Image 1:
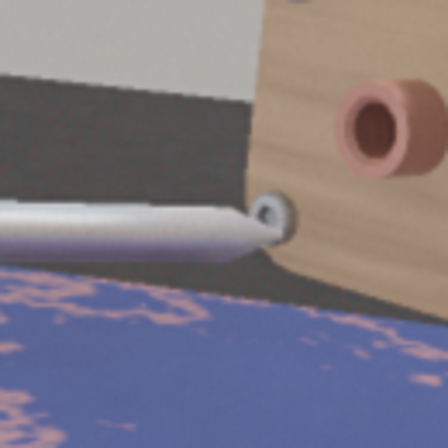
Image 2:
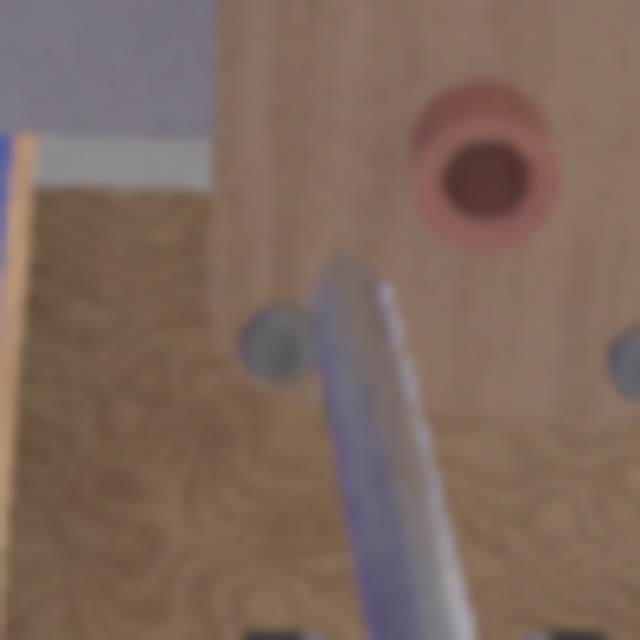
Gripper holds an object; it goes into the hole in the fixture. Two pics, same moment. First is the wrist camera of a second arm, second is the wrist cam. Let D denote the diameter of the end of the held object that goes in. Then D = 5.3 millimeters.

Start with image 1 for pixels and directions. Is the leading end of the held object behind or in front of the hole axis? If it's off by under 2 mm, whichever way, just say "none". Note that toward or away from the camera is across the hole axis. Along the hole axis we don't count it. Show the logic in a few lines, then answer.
Image 1: tip at [280, 235], hole at [370, 130]
Image 2: tip at [338, 251], hole at [486, 185]
Let g be the gap along the axis, d the offset away from image 1's camera, and s the offset downward in image 1
s ≈ 9.9 mm
In image 1 it looks 9.9 mm out along the axis: 0.67 g + 0.74 d - 0.02 s = 9.9
In image 2 it looks 3.0 mm out along the axis: 0.41 g - 0.91 d + 0.06 s = 3.0
Solving: g = 12.0 mm, d = 2.8 mm
Answer: Behind

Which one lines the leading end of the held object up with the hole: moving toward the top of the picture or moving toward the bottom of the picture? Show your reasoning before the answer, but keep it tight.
Tip at [280, 235], hole at [370, 130]
Gap along the axis ≈ 12.0 mm
Pushed straight in, it lands at [359, 226]
Its miss has a component of 94.9 px toward the bottom of the picture
Scale that way ≈ 9.59 px/mm
Offset = 94.9 / 9.59 = 9.9 mm
Answer: Up

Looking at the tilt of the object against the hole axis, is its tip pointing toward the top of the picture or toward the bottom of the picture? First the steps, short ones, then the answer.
Tip at [280, 235]
30 mm back along its center line: [63, 231]
If it were straight, that would be at [61, 258]
The difference has a component of 26.8 px toward the top of the picture
At about 10.56 px/mm, that's 26.8 / 10.56 = 2.5 mm
Its rear end leans asin(2.5 / 30) = 5° that way, so its tip points toward the bottom of the picture
Answer: Down
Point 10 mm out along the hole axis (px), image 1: [304, 135]
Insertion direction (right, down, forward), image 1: [0.72, -0.07, 0.69]
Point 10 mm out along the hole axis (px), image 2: [494, 247]
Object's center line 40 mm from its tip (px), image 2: [408, 580]
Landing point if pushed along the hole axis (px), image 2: [337, 177]
